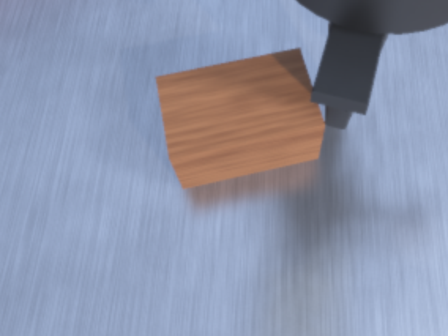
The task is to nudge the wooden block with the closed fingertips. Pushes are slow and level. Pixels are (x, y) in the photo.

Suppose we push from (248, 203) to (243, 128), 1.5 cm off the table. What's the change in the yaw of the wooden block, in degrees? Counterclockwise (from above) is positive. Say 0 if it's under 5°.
0

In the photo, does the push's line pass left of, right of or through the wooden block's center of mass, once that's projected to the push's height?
Through it

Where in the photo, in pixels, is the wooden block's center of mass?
(240, 119)

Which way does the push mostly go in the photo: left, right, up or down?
up
